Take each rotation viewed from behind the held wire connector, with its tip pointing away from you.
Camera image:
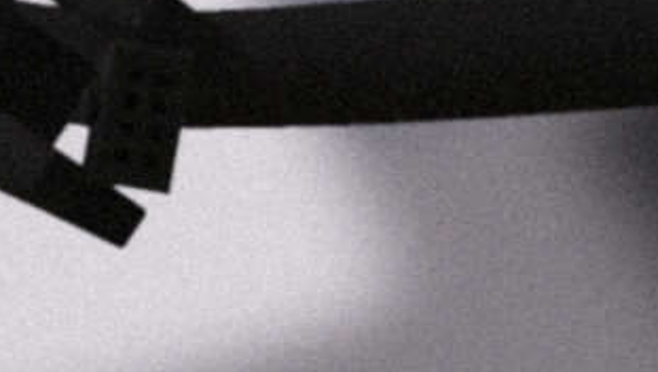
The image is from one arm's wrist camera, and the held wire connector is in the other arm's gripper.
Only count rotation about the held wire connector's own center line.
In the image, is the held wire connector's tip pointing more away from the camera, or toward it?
toward
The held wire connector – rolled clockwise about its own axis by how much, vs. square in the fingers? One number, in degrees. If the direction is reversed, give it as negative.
23.7
